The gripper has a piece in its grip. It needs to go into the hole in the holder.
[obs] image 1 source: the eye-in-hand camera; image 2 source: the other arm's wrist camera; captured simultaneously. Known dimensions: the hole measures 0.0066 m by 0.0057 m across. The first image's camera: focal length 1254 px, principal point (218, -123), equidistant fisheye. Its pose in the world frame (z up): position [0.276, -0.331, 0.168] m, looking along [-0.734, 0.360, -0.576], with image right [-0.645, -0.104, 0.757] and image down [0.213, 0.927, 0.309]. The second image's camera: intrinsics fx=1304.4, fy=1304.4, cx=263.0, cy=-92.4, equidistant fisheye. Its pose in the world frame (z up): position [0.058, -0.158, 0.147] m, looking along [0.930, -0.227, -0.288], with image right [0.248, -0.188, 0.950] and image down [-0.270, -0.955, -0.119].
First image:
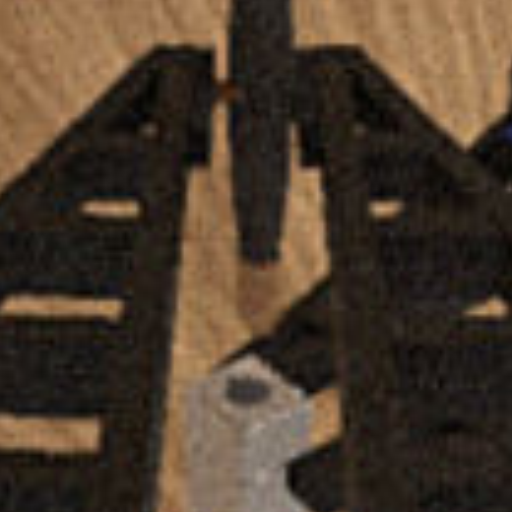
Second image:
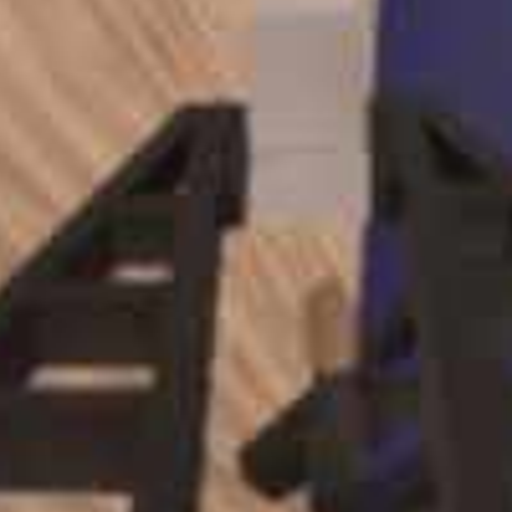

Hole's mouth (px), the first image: (247, 391)
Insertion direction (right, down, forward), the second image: [-0.05, -0.96, -0.27]
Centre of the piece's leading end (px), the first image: (259, 329)
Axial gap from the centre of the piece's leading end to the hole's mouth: 10.7 mm
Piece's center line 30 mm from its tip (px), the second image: (335, 483)
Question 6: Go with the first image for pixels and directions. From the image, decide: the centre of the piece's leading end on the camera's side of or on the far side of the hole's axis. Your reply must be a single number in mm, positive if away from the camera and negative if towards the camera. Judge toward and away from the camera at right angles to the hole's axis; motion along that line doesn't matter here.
-1.4
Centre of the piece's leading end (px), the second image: (330, 284)
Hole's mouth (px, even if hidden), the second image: (310, 201)
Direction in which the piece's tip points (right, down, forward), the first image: [0.01, 0.96, 0.27]
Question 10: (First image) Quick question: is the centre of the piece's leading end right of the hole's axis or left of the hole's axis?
Right
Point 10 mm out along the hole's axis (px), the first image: (248, 326)
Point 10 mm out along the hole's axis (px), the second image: (313, 278)
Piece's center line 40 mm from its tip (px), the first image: (260, 12)
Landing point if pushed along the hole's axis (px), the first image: (258, 399)
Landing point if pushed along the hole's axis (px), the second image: (328, 201)
